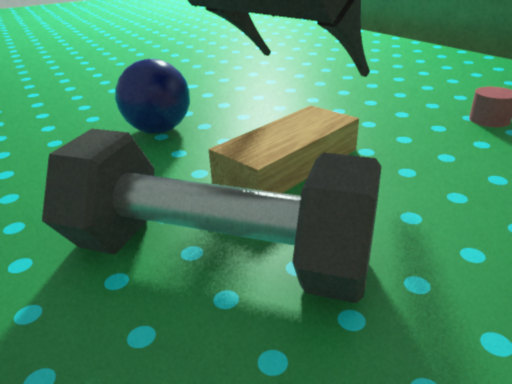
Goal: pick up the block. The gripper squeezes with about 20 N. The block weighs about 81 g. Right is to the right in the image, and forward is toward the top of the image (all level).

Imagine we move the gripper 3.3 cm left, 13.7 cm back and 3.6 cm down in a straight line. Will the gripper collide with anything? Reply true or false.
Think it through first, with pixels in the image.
Path of the gripper's tip: [312, 62] to [280, 184]
Height above the table: 5.7 cm to 2.1 cm
After 11.3 cm, a finger hits the dumbbell at [331, 153].
Answer: true
